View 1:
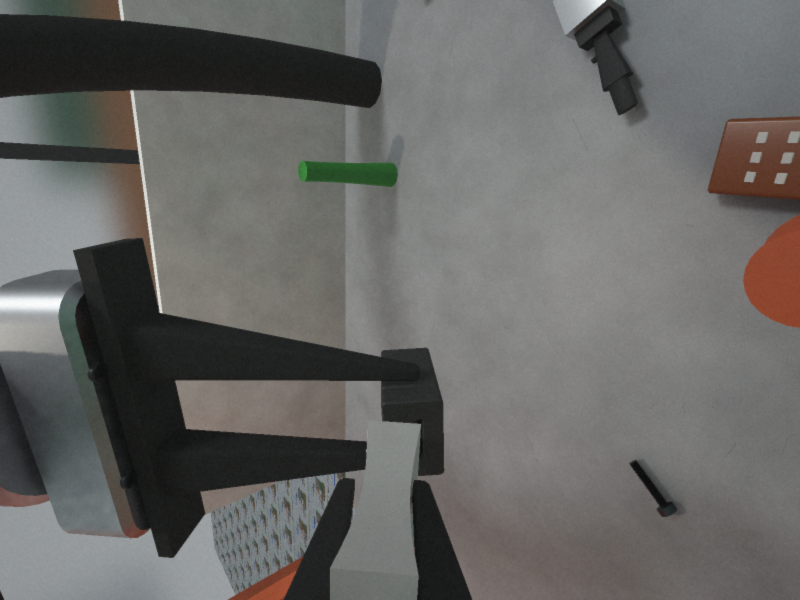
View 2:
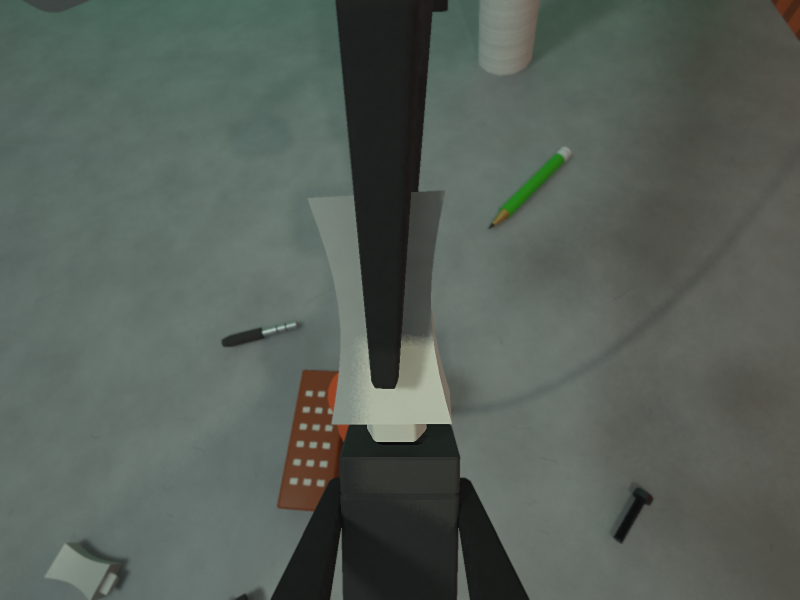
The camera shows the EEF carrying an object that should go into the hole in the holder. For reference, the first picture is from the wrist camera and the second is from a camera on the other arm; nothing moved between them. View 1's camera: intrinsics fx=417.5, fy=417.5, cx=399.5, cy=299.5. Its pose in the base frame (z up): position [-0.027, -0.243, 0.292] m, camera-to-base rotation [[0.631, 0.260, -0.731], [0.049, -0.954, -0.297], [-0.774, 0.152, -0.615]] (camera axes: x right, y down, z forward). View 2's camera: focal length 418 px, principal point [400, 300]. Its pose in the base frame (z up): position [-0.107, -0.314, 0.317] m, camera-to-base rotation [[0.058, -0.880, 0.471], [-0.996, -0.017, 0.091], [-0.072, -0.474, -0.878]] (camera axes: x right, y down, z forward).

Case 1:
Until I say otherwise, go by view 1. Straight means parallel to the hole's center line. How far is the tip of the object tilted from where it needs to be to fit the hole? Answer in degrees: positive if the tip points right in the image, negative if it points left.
+6°

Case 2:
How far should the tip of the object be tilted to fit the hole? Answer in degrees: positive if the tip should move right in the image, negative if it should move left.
-6°

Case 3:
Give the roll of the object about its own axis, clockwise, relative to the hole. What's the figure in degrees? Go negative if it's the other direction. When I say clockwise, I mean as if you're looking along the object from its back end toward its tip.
5

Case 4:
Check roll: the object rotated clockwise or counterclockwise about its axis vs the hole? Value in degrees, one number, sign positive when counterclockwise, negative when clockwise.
-5

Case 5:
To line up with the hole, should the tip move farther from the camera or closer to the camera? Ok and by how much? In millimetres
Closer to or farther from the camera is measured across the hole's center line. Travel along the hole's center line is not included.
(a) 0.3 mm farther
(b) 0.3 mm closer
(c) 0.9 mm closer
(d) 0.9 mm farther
d

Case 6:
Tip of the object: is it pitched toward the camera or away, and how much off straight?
Away, 3°

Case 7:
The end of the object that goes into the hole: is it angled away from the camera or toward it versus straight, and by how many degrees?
Away from the camera, 3°
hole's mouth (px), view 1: [413, 440]
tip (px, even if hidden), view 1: [394, 447]
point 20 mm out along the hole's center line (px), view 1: [421, 501]
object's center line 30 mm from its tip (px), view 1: [381, 550]
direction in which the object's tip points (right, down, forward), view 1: [0.06, -0.25, 0.97]
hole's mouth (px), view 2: [400, 438]
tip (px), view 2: [396, 435]
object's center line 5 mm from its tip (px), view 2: [394, 411]
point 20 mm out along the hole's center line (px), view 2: [400, 340]
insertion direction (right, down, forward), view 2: [0.00, 0.99, 0.14]
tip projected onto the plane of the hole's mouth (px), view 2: [396, 451]
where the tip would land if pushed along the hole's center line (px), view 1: [393, 439]

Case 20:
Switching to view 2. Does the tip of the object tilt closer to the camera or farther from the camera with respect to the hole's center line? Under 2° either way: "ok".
farther

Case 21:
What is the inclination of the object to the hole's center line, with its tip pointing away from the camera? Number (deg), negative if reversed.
6
